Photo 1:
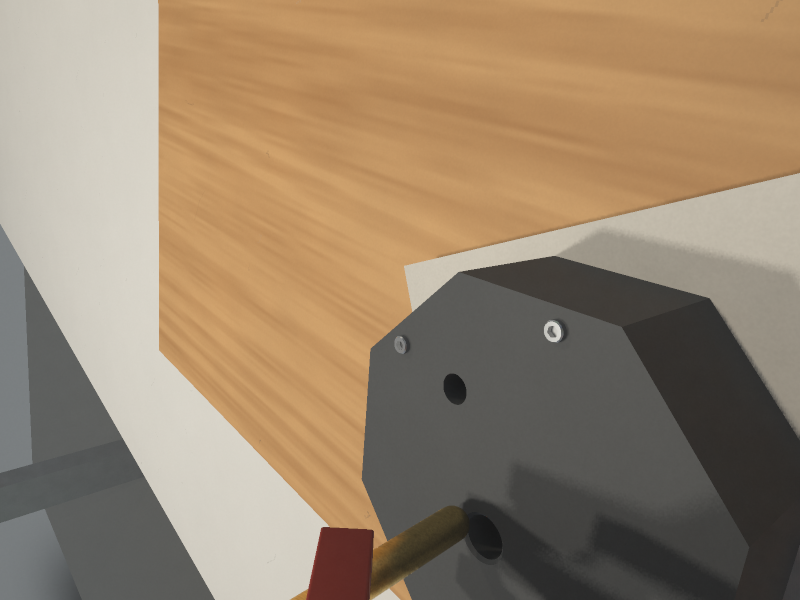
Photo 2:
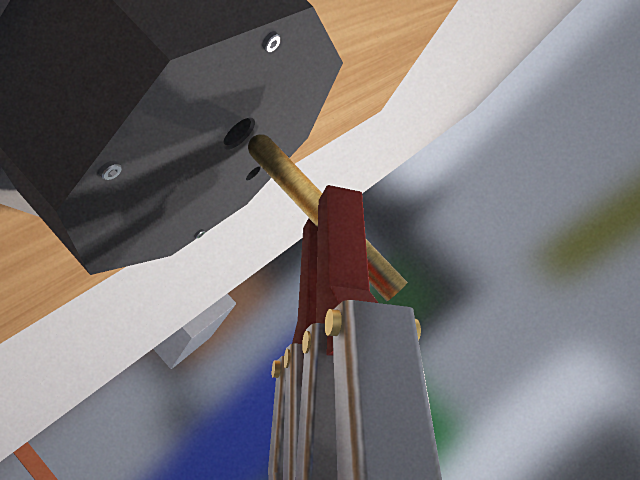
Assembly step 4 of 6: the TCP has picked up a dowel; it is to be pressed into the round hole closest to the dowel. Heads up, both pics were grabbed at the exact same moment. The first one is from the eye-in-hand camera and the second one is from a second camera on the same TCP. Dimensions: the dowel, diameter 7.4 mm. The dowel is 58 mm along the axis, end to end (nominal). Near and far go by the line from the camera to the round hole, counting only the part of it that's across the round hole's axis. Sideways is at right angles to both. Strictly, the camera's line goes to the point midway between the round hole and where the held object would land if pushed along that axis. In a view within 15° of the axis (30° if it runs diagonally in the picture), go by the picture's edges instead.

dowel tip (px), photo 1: (463, 516)
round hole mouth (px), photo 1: (482, 538)
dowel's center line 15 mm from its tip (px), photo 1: (413, 548)
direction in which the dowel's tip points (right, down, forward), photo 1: [0.73, -0.19, 0.66]
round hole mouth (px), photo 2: (239, 133)
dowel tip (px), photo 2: (252, 138)
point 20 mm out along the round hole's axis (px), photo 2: (289, 186)
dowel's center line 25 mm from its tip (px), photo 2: (312, 201)
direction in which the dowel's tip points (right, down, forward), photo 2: [-0.67, -0.73, 0.14]
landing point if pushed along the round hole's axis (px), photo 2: (249, 135)
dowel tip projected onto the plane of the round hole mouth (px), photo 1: (468, 514)

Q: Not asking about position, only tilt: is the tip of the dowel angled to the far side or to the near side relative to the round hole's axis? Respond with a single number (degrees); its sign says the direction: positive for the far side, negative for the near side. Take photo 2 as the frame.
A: 3
